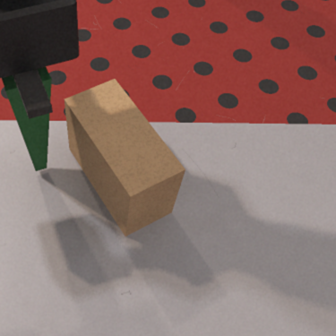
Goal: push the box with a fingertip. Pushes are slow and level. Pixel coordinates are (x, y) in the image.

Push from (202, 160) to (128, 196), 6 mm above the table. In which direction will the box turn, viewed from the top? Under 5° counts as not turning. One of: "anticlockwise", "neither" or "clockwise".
clockwise
